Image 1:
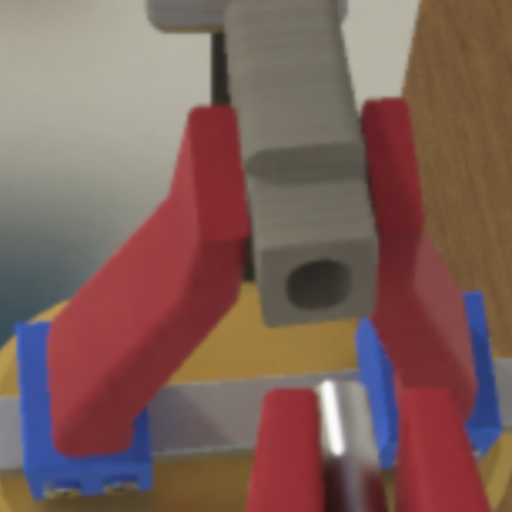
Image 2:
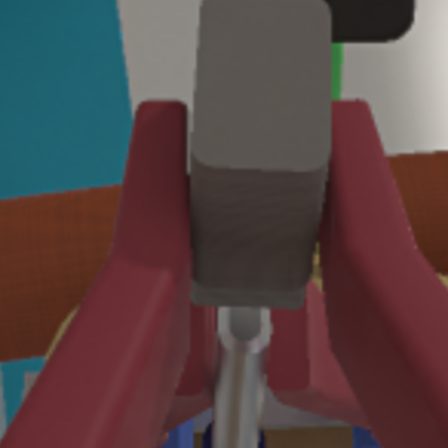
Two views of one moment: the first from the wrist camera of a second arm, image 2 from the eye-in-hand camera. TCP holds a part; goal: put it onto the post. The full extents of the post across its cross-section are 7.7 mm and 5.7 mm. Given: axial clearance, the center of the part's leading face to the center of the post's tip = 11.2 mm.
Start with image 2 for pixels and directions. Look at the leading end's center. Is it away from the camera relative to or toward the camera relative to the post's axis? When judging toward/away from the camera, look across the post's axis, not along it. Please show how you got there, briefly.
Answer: Image 2: leading end at (249, 251), post at (244, 318)
Image 1: leading end at (319, 285), post at (334, 393)
Let g be the gap along the axis, d the offset away from image 2's camera, and s the offset to the right in image 2
s ≈ -0.1 mm
In image 2 it looks 6.8 mm out along the axis: 0.47 g + 0.88 d = 6.8
In image 1 it looks 10.5 mm out along the axis: 0.86 g + 0.51 d + 0.03 s = 10.5
Solving: g = 11.2 mm, d = 1.8 mm
Answer: Away
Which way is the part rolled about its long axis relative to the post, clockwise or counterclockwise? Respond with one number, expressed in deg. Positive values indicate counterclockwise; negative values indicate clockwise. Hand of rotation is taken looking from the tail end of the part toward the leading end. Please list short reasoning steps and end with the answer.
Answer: Across its leading end, its midline runs from (194, 249) to (304, 253)
Matched to the post, that would run from (193, 252) to (304, 250)
So it's rolled about 4° clockwise
Answer: -4
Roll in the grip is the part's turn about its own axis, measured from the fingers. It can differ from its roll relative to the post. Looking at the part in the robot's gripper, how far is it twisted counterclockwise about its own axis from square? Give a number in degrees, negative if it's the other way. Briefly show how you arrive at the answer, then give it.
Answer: Across its leading end, its midline runs from (194, 249) to (304, 253)
Square in the fingers, that would run from (193, 252) to (304, 250)
So it's rolled about 4° clockwise
Answer: -4
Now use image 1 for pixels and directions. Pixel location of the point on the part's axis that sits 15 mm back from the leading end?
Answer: (299, 165)
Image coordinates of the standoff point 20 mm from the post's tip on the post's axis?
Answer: (307, 224)
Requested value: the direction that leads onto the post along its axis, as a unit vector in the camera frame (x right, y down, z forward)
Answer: [0.17, 0.84, -0.51]
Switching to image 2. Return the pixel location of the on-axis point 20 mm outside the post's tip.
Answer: (252, 219)
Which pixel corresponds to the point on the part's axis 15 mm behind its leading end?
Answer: (255, 169)
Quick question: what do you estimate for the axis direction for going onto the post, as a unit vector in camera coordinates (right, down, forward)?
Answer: [-0.09, 0.60, 0.79]
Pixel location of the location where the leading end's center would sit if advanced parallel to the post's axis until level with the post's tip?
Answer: (245, 304)
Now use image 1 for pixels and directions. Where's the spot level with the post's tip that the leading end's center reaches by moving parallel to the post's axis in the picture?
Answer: (335, 384)
